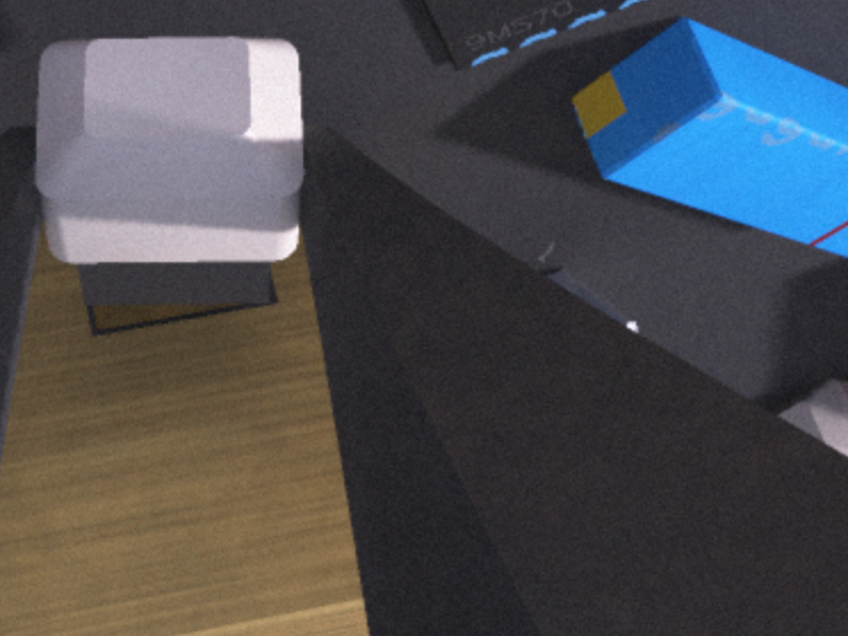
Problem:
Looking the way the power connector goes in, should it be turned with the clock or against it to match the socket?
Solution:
Against it

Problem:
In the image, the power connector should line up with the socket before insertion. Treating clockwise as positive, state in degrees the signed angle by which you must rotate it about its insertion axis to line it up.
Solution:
-11°

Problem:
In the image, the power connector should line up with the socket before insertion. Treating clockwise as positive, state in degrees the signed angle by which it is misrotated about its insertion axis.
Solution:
+11°

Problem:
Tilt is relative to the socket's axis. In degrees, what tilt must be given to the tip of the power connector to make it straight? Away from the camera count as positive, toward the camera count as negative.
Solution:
-5°

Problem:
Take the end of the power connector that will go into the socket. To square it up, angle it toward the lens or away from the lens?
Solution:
Toward the lens

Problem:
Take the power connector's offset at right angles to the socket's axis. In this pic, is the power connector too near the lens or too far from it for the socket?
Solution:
Too near

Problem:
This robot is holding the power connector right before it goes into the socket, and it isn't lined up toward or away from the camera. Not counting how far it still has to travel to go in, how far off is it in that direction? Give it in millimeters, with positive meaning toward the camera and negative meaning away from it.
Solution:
+4 mm
